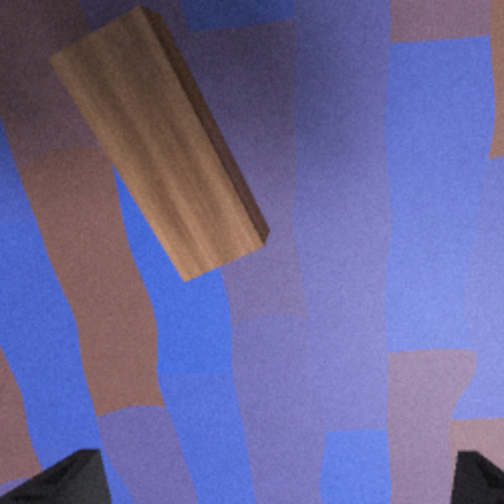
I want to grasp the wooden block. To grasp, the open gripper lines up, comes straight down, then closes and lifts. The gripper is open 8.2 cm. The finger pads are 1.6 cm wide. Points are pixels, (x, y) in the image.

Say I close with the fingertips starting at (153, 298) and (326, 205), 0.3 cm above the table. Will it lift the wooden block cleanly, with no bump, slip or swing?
Yes
